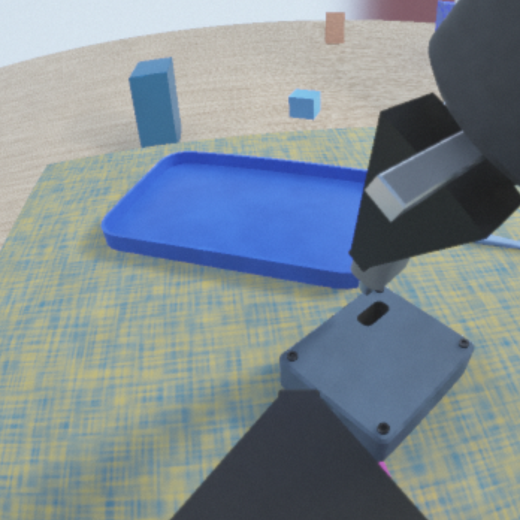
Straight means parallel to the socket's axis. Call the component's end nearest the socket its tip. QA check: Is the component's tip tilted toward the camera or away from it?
The tip is tilted 14° away from the camera.

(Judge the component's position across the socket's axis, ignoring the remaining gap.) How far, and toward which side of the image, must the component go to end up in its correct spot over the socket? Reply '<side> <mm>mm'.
right 3.1mm

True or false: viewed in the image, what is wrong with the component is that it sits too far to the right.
False

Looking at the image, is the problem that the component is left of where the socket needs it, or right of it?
It's left of it.

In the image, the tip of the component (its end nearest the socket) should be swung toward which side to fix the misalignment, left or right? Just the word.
right

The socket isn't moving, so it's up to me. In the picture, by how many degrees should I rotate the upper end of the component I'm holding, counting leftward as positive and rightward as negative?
7°

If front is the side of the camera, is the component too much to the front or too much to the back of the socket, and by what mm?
Too much to the back, 2.1 mm.

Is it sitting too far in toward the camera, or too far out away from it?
Too far out away from it

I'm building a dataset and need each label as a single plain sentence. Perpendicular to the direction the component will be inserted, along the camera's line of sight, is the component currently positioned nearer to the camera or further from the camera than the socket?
It is positioned further from the camera.
